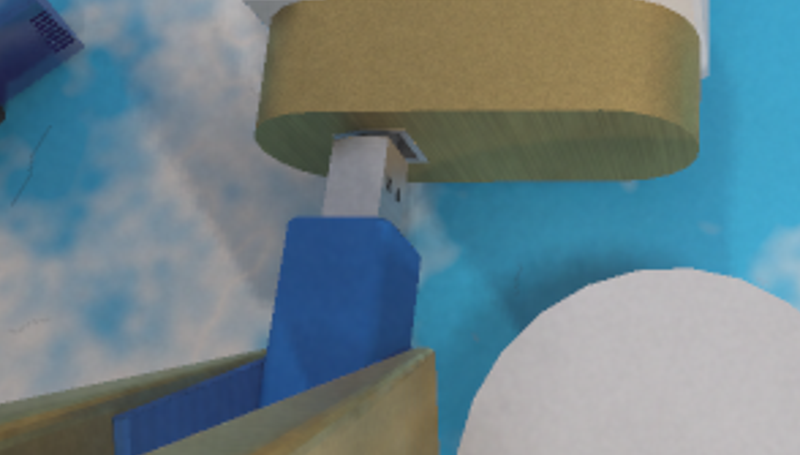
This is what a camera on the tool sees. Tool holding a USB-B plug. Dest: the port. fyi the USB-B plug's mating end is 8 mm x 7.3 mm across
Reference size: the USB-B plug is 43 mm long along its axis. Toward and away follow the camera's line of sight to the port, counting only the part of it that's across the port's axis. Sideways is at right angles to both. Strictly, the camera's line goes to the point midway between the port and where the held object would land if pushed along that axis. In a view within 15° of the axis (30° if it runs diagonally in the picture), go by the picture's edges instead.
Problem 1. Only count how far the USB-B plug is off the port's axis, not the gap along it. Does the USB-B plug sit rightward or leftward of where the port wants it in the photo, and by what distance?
Leftward, 1 mm

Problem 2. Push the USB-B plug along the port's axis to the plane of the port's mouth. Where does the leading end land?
[371, 138]

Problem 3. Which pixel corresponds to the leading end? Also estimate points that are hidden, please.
[370, 148]

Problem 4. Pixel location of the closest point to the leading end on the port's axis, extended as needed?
[379, 156]

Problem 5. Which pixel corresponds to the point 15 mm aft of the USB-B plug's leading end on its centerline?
[354, 259]

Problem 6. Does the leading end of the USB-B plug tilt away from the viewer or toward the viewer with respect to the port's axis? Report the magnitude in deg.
1.5° away

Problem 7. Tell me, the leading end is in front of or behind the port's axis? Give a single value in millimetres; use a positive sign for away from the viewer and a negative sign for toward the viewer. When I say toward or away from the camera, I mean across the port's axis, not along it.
-2

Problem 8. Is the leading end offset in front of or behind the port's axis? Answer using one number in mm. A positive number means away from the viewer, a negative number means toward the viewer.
-2

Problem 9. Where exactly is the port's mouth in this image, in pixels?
[380, 146]

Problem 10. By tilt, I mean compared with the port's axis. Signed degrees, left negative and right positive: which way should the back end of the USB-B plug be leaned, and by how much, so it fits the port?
+1.8°

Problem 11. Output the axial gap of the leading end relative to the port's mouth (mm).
1
